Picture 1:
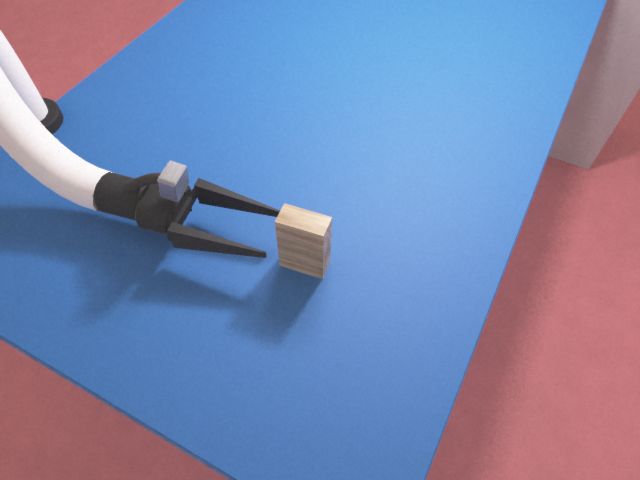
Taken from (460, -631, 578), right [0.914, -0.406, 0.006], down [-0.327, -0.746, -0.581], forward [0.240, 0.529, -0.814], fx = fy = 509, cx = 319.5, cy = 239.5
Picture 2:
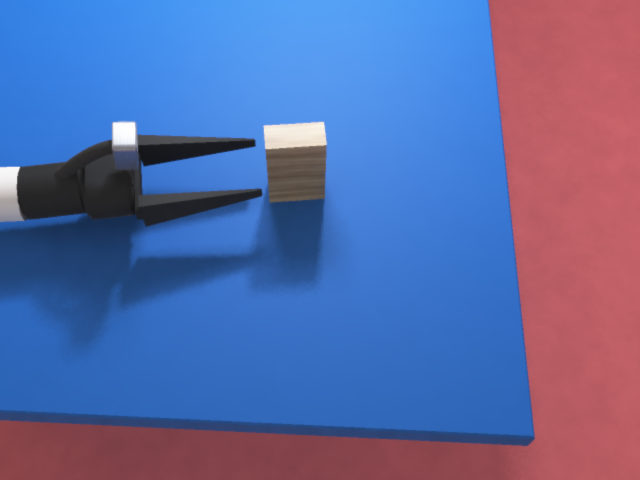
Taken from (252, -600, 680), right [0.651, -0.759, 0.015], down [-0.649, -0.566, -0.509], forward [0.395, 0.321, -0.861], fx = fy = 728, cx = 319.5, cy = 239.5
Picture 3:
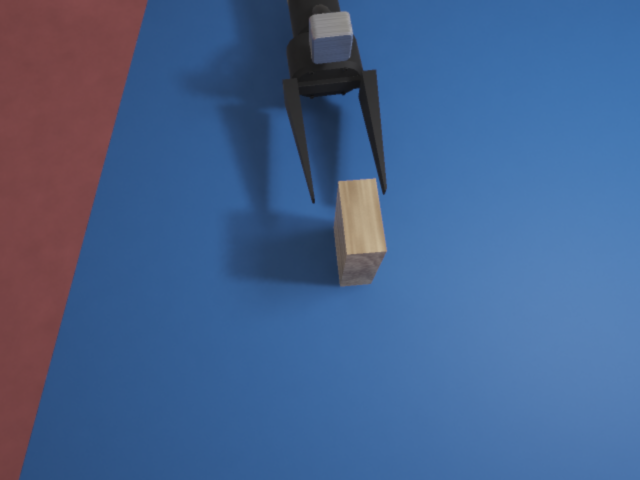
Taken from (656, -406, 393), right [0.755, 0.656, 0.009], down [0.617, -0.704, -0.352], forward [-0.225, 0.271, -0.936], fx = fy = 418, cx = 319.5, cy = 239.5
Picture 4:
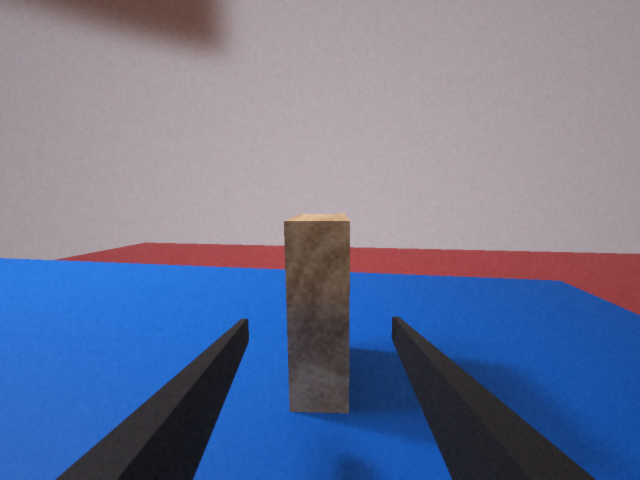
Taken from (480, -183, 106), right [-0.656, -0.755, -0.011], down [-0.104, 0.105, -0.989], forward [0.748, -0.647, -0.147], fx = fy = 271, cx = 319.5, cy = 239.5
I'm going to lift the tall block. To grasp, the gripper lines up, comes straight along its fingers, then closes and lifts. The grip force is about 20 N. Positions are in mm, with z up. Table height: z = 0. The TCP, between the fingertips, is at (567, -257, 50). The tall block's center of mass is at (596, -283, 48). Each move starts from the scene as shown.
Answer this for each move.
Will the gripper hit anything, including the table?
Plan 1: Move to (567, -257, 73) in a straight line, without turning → No
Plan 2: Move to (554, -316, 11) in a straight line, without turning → Yes
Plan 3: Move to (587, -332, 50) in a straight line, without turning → Yes
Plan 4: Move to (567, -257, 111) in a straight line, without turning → No
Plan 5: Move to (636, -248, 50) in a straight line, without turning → Yes
